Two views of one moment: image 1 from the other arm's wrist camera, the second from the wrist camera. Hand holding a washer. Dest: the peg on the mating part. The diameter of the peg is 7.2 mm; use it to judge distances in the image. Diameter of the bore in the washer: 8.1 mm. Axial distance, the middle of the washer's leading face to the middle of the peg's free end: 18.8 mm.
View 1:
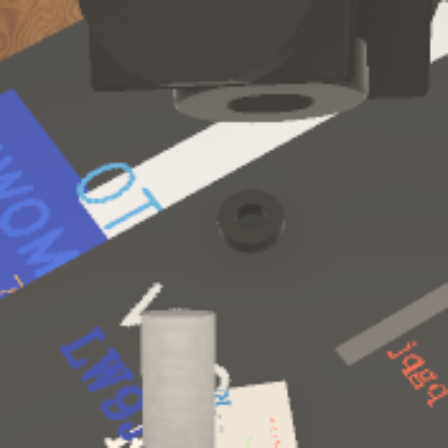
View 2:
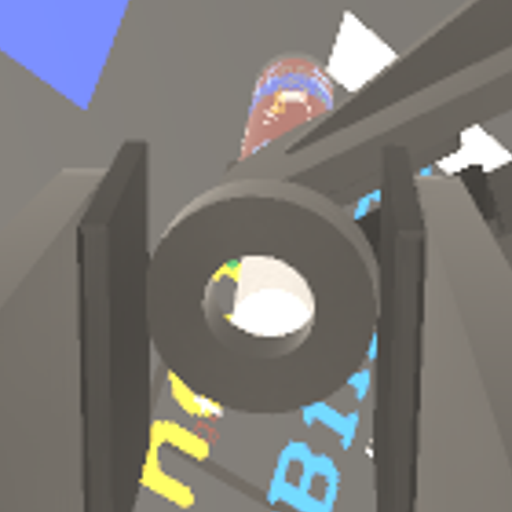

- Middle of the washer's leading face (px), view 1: (270, 104)
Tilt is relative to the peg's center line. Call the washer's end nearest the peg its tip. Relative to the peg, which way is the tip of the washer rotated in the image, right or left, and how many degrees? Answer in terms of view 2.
Right, 6 degrees
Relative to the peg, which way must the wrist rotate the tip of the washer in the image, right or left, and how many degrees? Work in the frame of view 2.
Left, 6 degrees
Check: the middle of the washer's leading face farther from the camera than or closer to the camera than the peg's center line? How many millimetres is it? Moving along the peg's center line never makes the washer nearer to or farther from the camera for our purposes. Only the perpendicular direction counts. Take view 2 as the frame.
9.6 mm closer
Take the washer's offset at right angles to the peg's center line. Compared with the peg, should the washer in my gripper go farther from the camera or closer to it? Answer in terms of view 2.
It should go farther from the camera.
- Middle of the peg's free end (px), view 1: (177, 313)
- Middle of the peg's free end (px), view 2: (272, 329)
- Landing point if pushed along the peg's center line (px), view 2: (273, 222)
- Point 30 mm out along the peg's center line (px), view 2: (259, 465)
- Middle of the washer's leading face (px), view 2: (266, 286)
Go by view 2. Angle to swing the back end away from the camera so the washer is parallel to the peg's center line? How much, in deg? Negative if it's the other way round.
-6
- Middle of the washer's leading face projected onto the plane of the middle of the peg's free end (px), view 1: (267, 318)
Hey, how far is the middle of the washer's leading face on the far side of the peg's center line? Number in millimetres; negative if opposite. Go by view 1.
-4.4
